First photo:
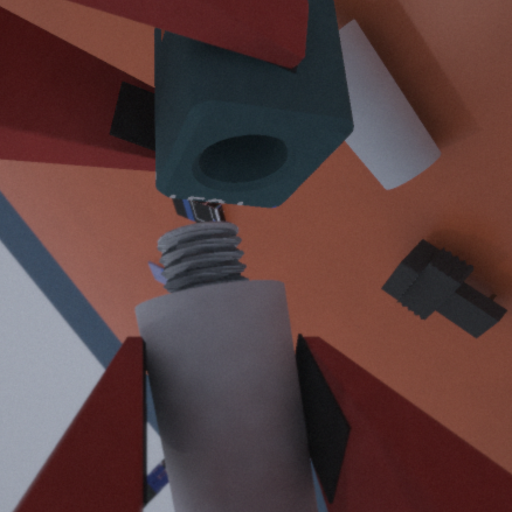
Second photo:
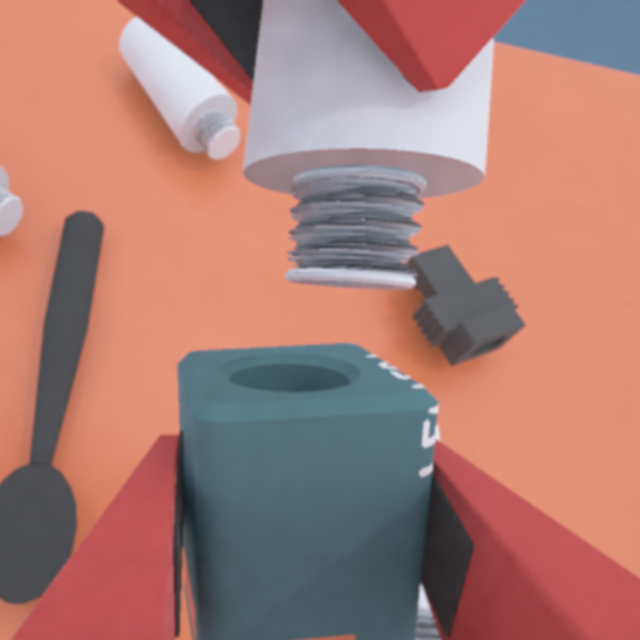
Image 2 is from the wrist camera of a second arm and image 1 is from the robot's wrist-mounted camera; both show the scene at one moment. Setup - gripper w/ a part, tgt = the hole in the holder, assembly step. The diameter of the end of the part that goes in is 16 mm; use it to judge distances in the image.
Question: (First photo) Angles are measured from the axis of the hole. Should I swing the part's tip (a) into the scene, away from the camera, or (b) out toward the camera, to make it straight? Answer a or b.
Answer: a
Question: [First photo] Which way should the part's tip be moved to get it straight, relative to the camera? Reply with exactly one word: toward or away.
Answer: away
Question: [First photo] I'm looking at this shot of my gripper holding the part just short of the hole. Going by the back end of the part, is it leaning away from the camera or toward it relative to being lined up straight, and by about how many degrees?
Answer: Away from the camera, 10°
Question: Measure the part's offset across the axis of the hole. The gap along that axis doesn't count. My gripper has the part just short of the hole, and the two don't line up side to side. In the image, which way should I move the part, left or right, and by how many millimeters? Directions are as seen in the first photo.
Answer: Right, 9.3 mm
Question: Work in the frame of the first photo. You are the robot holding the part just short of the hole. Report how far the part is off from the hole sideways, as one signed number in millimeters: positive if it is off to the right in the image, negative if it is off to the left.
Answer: -9.3 mm
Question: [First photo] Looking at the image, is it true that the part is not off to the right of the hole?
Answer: Yes
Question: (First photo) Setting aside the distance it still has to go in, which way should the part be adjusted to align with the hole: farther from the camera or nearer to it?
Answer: Nearer
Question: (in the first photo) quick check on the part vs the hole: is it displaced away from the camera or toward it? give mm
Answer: away from the camera, 1.6 mm
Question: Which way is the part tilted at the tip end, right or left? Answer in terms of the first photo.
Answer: Left
